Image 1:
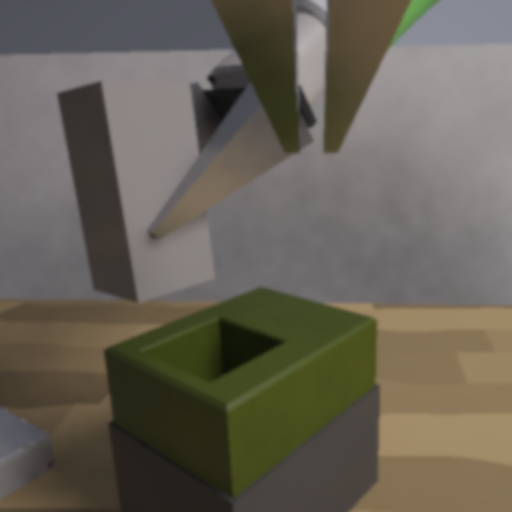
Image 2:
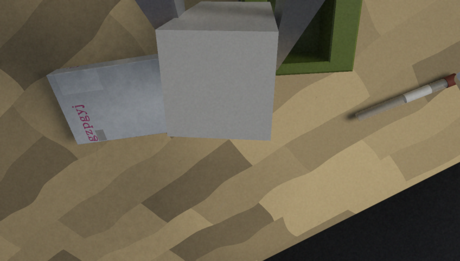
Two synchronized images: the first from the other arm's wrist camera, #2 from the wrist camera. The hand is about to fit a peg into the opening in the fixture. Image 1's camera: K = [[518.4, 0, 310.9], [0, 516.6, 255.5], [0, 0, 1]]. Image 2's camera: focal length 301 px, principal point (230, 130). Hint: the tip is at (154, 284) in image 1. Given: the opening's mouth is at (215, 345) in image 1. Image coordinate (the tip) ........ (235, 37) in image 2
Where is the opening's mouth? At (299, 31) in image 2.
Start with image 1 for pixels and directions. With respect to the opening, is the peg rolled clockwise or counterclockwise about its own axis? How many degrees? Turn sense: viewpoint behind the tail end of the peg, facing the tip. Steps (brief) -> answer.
Across its tip, its midline runs from (114, 296) to (190, 273)
Matched to the opening, that would run from (116, 296) to (188, 273)
So it's rolled about 3° clockwise
So: 3 degrees clockwise

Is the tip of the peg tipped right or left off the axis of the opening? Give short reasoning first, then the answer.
Tip at (154, 284)
50 mm back along its center line: (138, 179)
If it were straight, that would be at (143, 180)
The difference has a component of 5.9 px left
At about 2.3 px/mm, that's 5.9 / 2.3 = 2.6 mm
Its tail end leans asin(2.6 / 50) = 3° that way, so its tip points right
So: Right

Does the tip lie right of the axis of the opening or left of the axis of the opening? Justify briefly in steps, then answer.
Tip at (154, 284), opening at (215, 345)
Gap along the axis ≈ 18.2 mm
Pushed straight in, it lands at (158, 319)
Its miss has a component of 53.9 px left
Scale that way ≈ 2.23 px/mm
Offset = 53.9 / 2.23 = 24.2 mm
So: Left

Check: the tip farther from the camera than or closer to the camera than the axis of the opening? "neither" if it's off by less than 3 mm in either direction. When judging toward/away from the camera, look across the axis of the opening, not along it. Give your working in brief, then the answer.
Image 1: tip at (154, 284), opening at (215, 345)
Image 2: tip at (235, 37), opening at (299, 31)
Let g be the gap along the axis, d the offset away from image 1's camera, and s the offset to the right in image 1
s ≈ -24.1 mm
In image 1 it looks 31.7 mm out along the axis: 0.9 g + 0.43 d + 0.02 s = 31.7
In image 2 it looks -27.7 mm out along the axis: 0.28 g - 0.96 d - 0.1 s = -27.7
Solving: g = 18.2 mm, d = 36.7 mm
So: Farther

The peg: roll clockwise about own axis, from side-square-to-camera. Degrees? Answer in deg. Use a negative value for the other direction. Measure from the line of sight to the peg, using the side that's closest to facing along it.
-30

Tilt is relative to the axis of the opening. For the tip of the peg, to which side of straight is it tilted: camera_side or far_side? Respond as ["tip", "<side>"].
["tip", "camera_side"]
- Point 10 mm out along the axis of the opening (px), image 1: (213, 323)
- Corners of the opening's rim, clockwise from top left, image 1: (141, 349), (218, 317), (285, 340), (210, 381)
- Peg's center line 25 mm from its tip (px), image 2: (231, 46)
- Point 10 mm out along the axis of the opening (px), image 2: (302, 34)
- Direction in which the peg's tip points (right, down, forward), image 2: [0.09, -0.48, 0.87]
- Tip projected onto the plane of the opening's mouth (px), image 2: (234, 31)

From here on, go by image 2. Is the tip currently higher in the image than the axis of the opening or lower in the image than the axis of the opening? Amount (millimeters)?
0.0 mm
